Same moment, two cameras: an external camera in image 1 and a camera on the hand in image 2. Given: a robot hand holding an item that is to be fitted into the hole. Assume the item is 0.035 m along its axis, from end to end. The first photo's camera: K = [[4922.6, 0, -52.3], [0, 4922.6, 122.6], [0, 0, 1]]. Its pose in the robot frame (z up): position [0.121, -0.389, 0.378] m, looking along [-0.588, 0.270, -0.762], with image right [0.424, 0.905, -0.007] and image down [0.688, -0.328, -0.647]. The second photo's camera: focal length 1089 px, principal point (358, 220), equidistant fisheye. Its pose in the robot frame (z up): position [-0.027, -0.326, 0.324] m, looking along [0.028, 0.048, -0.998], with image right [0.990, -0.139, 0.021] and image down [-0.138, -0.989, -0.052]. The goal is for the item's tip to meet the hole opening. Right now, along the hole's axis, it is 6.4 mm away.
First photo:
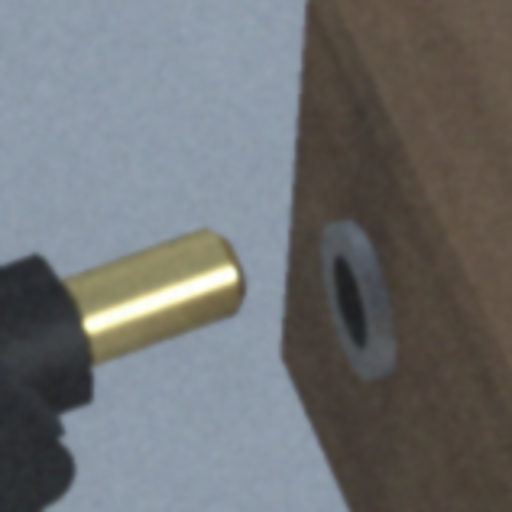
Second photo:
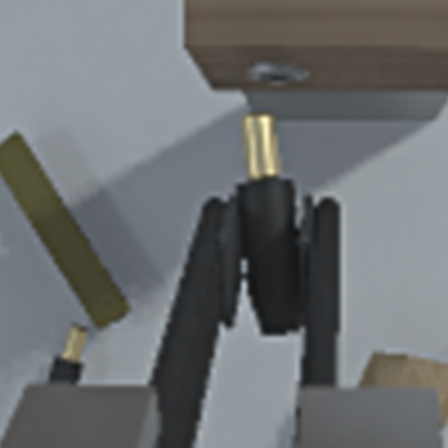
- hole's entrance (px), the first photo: (350, 301)
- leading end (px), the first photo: (232, 267)
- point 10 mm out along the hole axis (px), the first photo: (189, 341)
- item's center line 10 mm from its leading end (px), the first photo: (76, 323)
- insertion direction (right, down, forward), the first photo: [0.96, -0.23, 0.18]
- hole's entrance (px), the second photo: (277, 76)
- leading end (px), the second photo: (257, 113)
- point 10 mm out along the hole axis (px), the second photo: (276, 137)
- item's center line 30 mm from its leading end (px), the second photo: (277, 301)
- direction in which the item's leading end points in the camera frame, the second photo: [-0.11, -0.99, 0.03]
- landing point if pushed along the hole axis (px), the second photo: (257, 74)
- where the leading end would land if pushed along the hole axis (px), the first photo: (334, 241)

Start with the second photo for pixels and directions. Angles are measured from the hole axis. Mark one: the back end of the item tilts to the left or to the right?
right

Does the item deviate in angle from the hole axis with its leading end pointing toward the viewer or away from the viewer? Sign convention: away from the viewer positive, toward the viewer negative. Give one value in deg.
-1

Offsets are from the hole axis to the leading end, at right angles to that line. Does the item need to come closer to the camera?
No.

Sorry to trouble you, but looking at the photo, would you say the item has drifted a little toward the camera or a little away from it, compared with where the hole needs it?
toward

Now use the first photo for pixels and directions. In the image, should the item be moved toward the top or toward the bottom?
Bottom

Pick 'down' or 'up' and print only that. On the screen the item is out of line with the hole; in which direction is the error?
up
